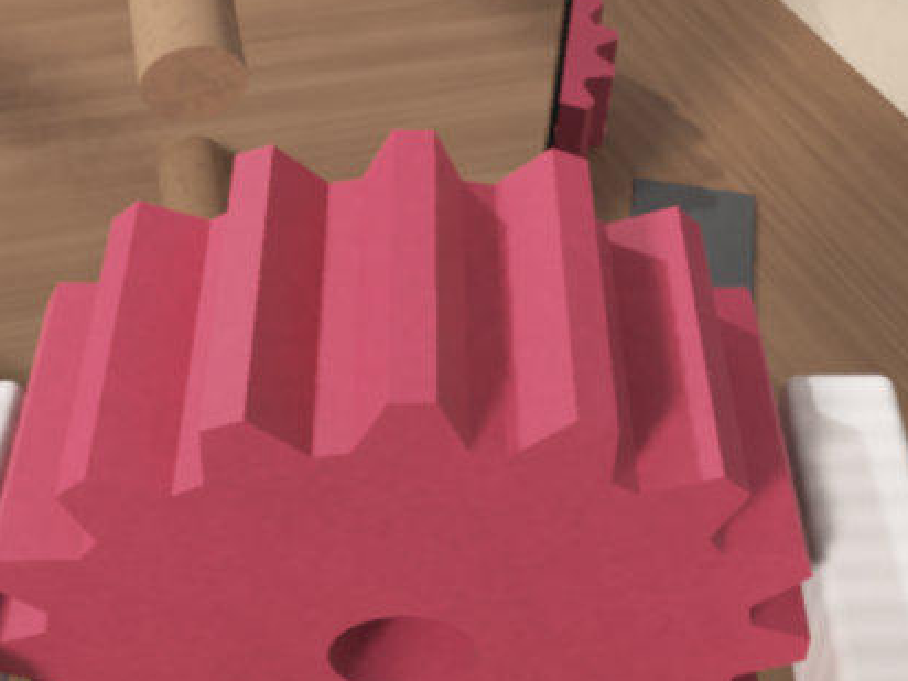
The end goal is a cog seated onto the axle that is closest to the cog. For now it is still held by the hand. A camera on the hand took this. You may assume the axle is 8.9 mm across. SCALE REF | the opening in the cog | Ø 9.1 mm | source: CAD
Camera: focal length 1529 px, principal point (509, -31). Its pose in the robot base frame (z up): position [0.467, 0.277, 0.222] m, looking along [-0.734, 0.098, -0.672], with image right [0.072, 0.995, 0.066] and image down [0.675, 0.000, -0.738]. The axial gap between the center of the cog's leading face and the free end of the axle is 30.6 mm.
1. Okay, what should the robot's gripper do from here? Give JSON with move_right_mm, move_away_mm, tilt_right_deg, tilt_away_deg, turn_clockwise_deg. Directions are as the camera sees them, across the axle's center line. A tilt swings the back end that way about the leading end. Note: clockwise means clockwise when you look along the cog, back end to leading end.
{"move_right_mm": -11.3, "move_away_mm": -2.7, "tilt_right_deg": 12, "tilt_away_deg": 5, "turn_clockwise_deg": 0}
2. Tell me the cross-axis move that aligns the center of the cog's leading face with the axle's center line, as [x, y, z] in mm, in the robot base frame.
[2.1, -11.3, 1.6]
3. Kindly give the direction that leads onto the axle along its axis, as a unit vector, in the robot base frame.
[-0.98, -0.18, 0.00]
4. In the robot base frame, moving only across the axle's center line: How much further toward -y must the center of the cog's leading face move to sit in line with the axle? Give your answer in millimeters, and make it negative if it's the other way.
11.3
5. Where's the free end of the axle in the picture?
(194, 84)
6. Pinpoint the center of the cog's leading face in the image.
(405, 385)
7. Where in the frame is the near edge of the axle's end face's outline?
(185, 47)
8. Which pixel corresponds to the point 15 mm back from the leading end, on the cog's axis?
(403, 582)
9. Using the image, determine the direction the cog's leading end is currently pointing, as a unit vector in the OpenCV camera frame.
[-0.04, -0.62, 0.78]
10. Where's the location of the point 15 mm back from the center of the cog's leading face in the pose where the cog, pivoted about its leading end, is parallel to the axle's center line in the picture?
(452, 584)
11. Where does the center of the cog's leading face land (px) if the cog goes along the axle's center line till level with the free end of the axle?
(332, 78)
